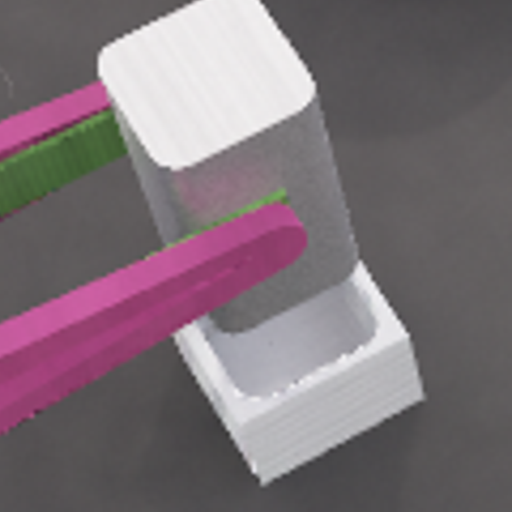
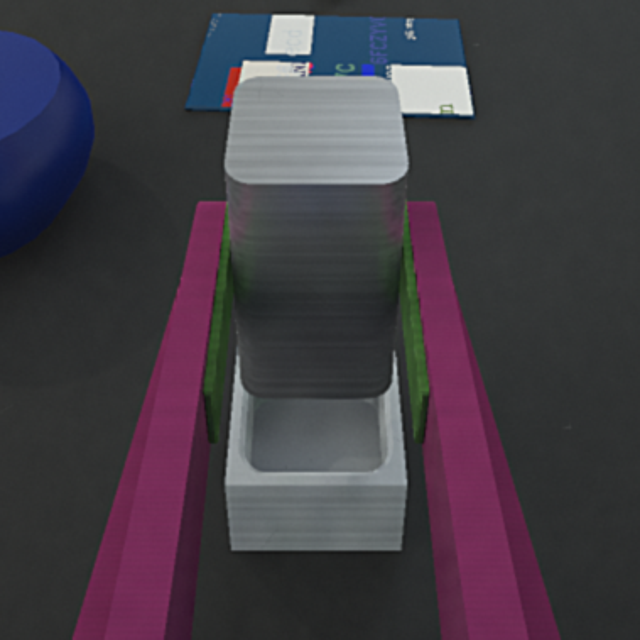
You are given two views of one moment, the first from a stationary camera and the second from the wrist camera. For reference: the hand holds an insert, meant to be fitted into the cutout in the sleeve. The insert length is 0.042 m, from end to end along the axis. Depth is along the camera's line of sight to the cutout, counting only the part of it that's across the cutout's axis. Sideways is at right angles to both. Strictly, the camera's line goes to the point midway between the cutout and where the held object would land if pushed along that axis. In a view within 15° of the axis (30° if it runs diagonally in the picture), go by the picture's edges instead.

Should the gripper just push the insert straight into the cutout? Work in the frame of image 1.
Yes. It's lined up and straight, so push it straight in.
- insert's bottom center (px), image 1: [260, 248]
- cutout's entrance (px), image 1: [280, 310]
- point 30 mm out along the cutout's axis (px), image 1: [244, 200]
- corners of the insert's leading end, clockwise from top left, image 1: [152, 227], [294, 156], [368, 268], [224, 343]
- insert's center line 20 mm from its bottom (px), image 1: [235, 169]
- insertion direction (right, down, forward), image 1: [0.02, 0.49, 0.87]
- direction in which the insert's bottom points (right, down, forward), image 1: [0.01, 0.49, 0.87]
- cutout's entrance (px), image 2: [316, 403]
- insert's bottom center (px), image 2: [316, 334]
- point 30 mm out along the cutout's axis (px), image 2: [315, 280]
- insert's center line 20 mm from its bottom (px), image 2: [316, 243]
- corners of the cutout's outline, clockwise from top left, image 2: [251, 346], [380, 346], [390, 469], [242, 469]
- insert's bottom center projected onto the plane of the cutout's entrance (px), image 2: [316, 403]
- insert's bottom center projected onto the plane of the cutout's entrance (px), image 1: [280, 311]
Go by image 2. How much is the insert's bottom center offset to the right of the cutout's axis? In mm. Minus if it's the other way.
0.1
